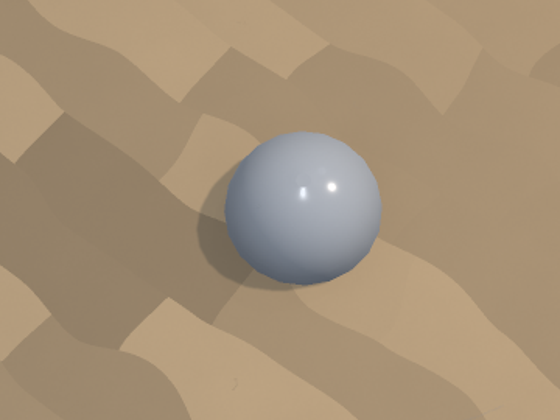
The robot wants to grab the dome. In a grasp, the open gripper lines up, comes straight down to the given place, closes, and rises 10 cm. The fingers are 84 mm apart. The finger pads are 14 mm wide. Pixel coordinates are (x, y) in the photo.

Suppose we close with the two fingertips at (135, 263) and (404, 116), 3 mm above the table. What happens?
It's held firmly, and lifts cleanly.
